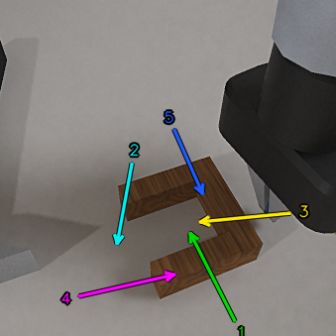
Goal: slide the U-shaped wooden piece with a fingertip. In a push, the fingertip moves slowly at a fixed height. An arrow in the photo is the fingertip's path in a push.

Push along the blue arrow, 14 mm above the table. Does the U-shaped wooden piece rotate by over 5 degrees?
Yes
